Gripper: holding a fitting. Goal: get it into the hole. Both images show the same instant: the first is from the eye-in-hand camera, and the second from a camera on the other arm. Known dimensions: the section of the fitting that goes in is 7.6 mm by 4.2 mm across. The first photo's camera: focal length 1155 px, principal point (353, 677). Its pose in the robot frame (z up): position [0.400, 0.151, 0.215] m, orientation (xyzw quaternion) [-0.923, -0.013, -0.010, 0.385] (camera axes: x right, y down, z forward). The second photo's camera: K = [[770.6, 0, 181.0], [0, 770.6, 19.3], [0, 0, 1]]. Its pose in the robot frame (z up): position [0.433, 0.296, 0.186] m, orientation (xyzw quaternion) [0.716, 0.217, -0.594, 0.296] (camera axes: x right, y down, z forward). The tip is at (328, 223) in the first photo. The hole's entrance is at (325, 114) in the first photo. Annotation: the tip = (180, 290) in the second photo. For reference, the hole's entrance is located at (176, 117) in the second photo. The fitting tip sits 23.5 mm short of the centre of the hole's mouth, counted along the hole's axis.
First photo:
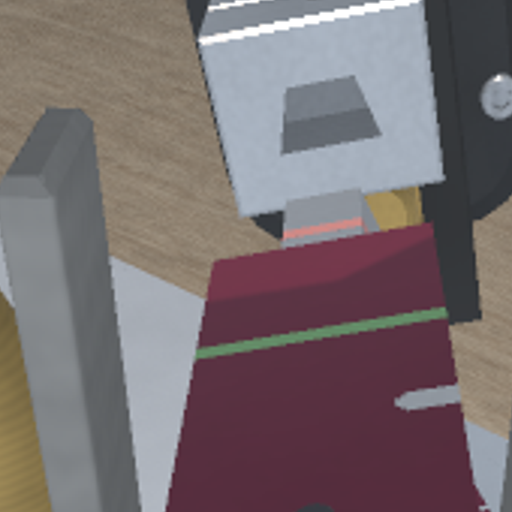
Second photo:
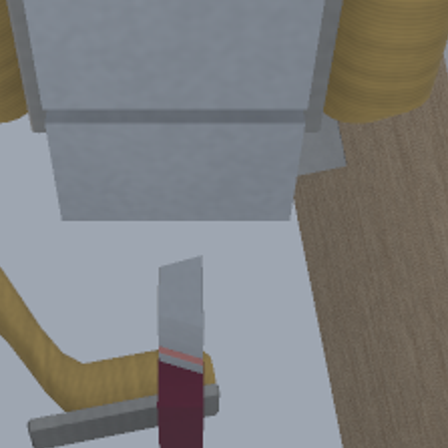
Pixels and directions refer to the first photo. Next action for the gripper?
It's lined up and straight, so guide it straight in.
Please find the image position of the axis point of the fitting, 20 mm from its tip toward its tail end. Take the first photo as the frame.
(327, 360)
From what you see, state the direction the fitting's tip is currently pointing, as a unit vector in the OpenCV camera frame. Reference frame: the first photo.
[-0.01, -0.67, 0.74]
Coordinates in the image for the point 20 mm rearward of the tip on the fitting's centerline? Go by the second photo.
(181, 385)
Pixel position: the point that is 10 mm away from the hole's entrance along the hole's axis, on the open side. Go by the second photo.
(177, 199)
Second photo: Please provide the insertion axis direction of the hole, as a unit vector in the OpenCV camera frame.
[0.00, -0.75, -0.66]
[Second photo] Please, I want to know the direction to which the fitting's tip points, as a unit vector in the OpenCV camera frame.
[0.00, -0.75, -0.66]
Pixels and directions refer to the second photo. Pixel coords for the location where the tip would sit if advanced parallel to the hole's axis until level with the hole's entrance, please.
(180, 120)
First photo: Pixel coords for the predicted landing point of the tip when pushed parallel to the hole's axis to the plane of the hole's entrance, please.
(329, 116)
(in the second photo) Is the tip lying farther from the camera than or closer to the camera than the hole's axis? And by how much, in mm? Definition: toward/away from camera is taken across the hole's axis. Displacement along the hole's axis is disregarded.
0.3 mm closer
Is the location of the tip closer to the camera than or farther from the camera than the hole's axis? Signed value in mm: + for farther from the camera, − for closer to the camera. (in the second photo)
-0.3
